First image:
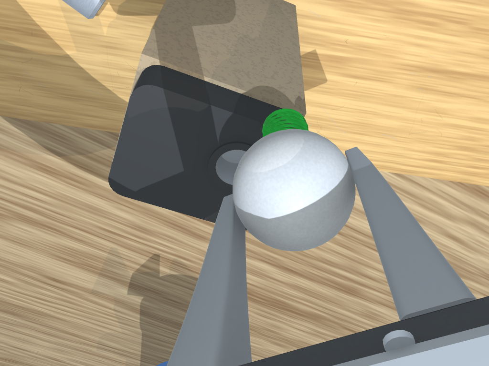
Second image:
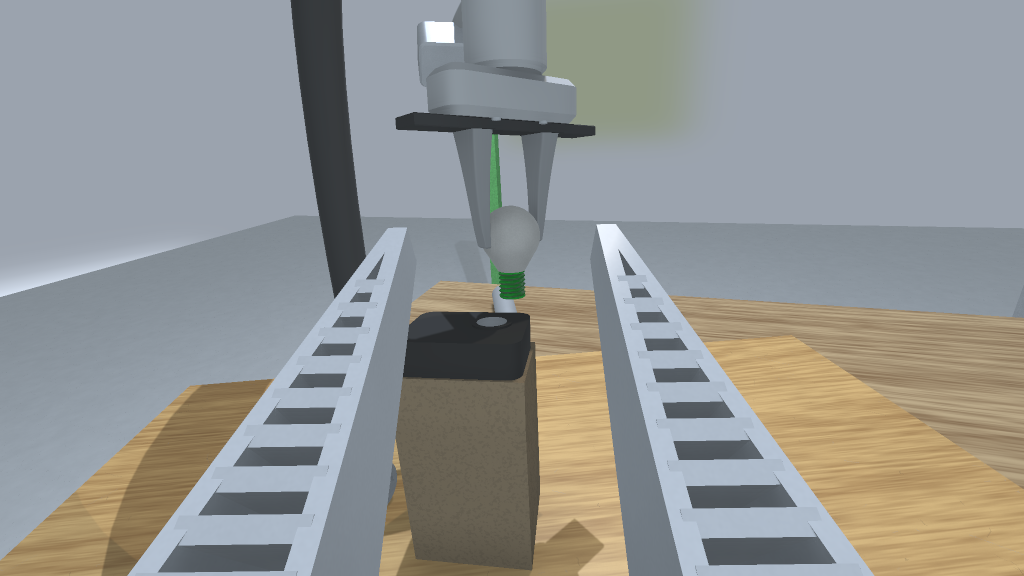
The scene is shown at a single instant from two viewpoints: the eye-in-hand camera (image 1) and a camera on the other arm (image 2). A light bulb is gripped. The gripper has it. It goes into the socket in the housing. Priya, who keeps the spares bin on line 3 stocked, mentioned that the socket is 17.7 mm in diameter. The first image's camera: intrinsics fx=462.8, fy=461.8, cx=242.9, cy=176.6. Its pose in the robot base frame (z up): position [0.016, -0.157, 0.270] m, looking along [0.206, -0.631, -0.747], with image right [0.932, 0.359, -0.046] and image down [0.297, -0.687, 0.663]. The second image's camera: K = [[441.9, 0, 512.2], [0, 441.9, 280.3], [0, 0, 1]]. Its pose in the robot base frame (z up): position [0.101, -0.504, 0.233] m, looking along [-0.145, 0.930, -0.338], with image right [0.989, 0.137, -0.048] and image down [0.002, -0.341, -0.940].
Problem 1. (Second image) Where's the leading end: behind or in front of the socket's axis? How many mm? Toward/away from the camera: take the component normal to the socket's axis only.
26 mm behind

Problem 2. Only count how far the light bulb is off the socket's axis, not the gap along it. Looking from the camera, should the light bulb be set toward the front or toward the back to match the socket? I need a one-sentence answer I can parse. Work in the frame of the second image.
It should be set toward the front.
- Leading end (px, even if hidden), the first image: (284, 127)
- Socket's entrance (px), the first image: (237, 168)
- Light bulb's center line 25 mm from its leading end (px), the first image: (289, 165)
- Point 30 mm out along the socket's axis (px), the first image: (236, 214)
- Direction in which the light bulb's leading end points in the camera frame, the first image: [0.01, -0.58, 0.82]
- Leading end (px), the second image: (512, 296)
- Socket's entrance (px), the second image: (491, 321)
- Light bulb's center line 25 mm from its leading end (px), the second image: (511, 257)
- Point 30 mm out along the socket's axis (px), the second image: (489, 270)
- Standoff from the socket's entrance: 8 mm
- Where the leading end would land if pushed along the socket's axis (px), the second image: (512, 308)
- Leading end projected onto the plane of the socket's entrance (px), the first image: (283, 118)

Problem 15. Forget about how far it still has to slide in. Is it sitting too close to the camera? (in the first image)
Yes
